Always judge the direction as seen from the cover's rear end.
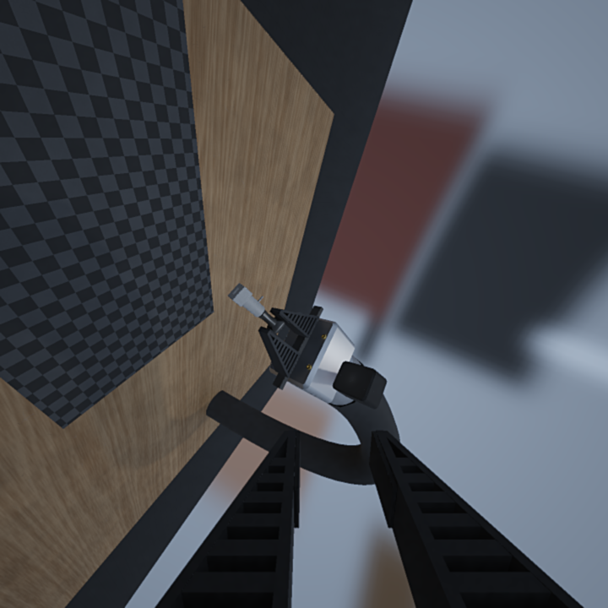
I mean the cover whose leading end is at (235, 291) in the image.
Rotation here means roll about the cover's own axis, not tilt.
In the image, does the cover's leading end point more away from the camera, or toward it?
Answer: toward
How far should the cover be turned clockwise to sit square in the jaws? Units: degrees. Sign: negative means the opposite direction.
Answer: 14.4
